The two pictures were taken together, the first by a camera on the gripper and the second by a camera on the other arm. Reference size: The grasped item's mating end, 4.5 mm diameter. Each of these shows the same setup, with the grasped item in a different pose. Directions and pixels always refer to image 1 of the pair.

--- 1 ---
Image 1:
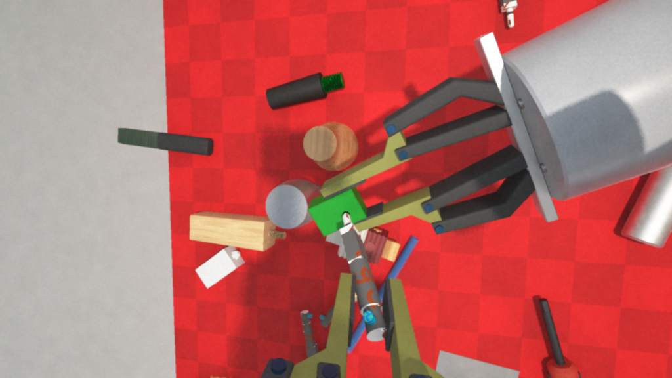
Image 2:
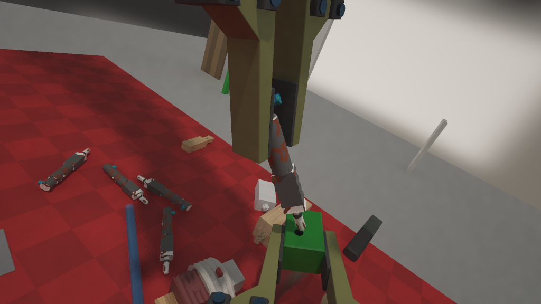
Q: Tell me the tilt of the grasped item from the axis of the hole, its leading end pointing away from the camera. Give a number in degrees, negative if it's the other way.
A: -14
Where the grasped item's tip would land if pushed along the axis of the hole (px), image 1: (345, 212)
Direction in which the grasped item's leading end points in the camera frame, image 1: [-0.15, -0.57, 0.81]

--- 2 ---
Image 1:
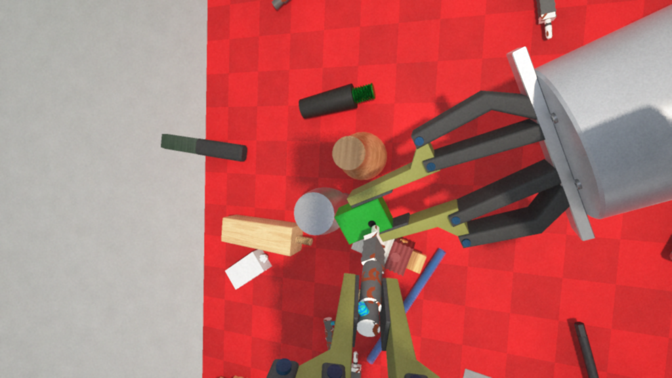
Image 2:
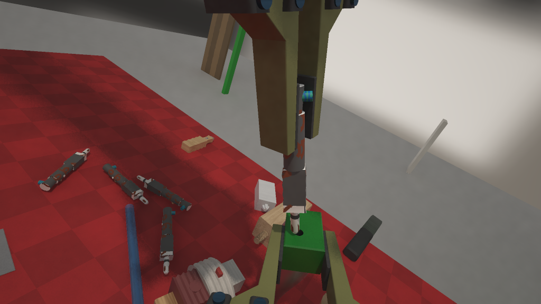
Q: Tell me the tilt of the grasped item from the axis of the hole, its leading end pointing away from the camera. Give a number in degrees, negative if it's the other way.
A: -6
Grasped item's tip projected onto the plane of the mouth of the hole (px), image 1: (375, 225)
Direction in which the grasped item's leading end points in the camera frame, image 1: [0.15, -0.42, 0.89]

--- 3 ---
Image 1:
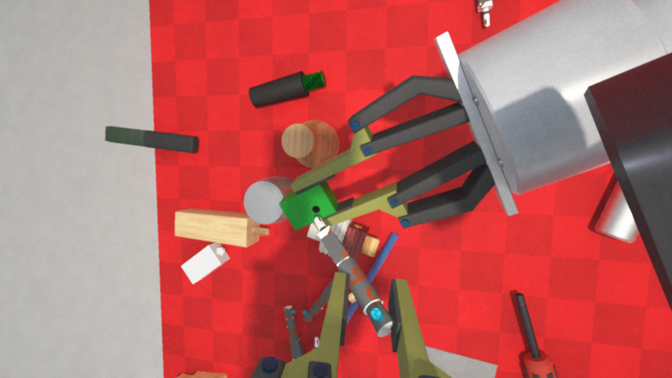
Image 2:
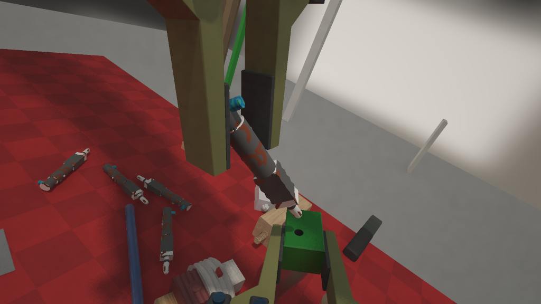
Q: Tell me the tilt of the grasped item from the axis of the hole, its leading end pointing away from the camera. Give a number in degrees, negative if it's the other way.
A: -5
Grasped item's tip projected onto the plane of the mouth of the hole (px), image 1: (319, 209)
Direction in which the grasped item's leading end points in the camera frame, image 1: [-0.43, -0.53, 0.74]

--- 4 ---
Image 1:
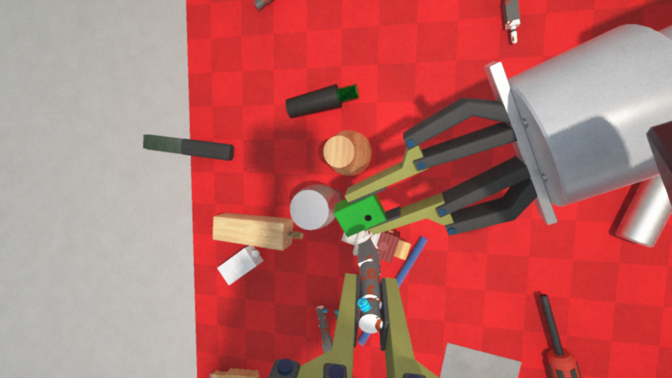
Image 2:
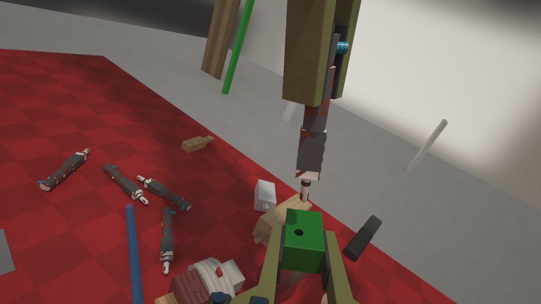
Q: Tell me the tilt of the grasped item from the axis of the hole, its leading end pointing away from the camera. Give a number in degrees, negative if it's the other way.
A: 0
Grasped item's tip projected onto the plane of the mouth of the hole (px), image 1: (368, 218)
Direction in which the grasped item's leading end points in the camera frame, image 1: [0.08, -0.34, 0.93]

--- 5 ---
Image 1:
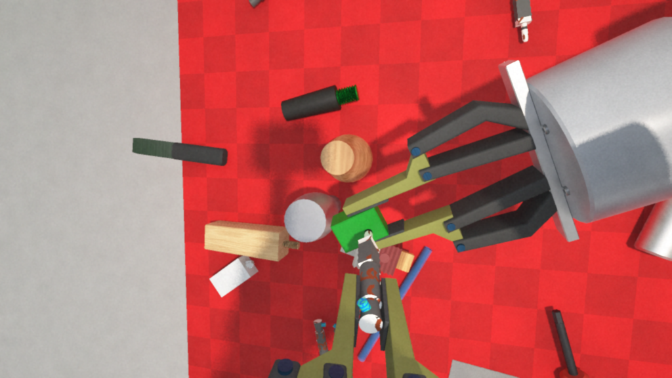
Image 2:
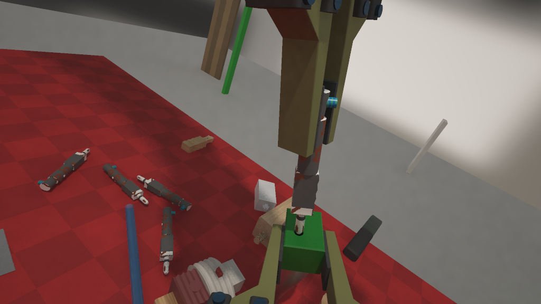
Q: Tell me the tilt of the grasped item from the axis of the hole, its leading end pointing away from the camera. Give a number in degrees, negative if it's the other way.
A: 0
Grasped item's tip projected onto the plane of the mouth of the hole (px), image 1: (368, 232)
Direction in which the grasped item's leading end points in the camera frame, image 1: [0.08, -0.34, 0.93]

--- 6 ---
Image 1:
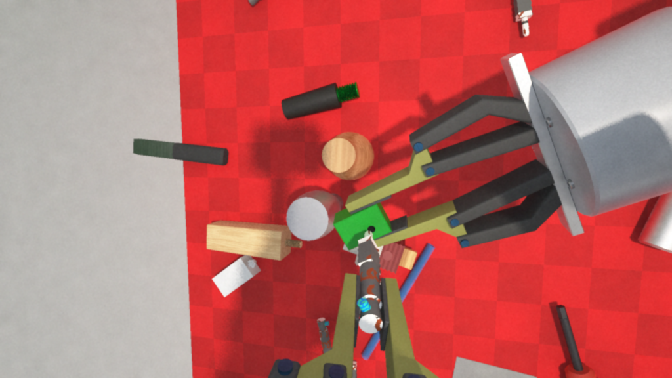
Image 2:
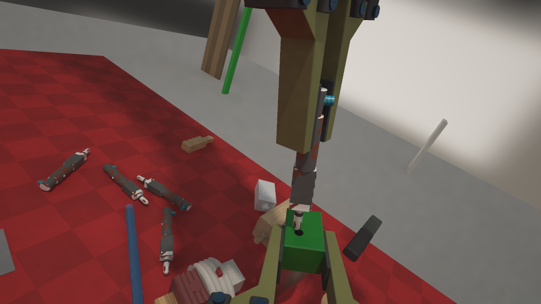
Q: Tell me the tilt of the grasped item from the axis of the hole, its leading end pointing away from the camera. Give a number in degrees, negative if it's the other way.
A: 0
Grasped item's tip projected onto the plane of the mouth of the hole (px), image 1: (368, 232)
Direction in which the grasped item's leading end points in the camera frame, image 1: [0.08, -0.34, 0.93]
